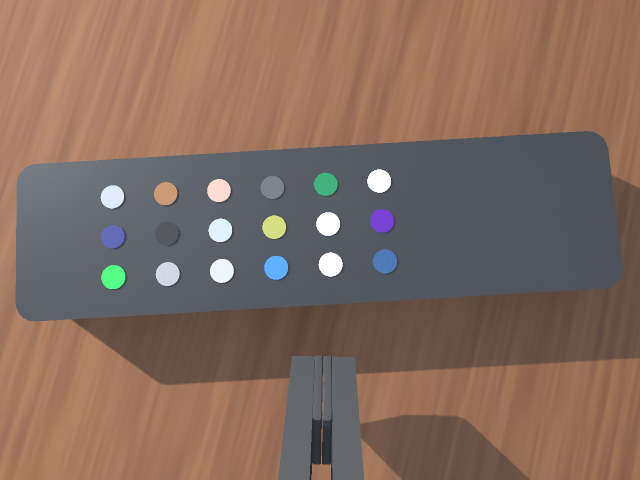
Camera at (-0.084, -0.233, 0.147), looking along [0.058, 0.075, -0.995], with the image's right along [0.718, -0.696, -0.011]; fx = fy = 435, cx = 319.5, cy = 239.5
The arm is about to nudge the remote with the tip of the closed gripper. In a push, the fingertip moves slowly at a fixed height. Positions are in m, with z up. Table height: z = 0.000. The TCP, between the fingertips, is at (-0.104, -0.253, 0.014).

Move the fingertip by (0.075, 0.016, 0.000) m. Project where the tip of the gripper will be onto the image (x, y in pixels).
(460, 165)

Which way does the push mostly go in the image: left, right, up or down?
up

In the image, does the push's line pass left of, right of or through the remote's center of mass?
Right of it

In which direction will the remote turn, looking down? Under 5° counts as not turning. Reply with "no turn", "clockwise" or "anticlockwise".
anticlockwise

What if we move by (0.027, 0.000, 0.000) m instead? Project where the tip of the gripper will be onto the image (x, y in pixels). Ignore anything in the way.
(386, 312)

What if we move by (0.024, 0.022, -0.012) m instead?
(327, 269)
